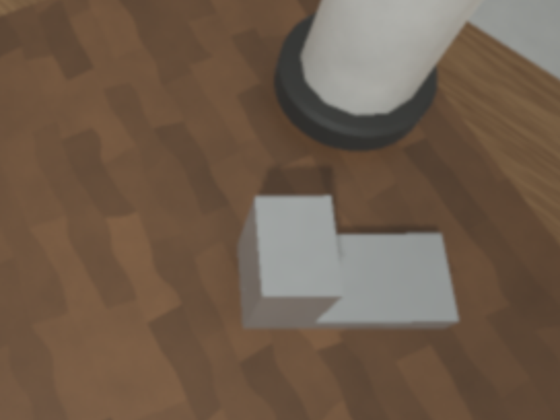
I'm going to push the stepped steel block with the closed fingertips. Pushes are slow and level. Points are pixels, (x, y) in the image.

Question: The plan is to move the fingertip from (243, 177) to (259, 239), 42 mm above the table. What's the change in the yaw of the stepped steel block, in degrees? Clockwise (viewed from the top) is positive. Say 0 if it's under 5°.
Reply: -18
